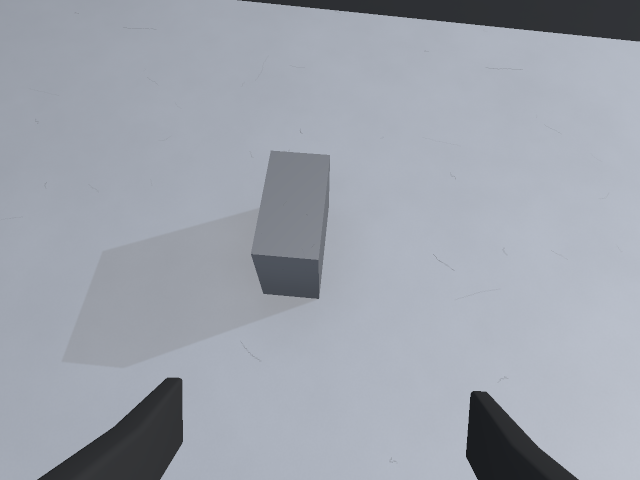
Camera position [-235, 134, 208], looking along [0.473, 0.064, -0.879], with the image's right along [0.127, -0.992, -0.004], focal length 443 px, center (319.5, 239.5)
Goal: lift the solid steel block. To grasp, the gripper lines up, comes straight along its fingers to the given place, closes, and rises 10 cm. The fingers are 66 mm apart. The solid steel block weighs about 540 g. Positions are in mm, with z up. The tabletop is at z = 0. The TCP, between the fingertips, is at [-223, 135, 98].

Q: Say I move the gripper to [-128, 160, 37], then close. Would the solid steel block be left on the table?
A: No

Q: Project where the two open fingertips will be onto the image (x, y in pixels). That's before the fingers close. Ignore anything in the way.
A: [224, 205] and [368, 210]

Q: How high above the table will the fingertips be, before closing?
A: 37 mm

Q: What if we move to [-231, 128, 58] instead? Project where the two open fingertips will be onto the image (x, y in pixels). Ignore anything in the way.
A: [235, 463] and [454, 473]

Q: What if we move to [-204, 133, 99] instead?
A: [213, 332] and [477, 343]

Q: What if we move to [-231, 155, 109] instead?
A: [64, 432] and [385, 447]

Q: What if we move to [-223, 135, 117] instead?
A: [157, 399] and [495, 414]
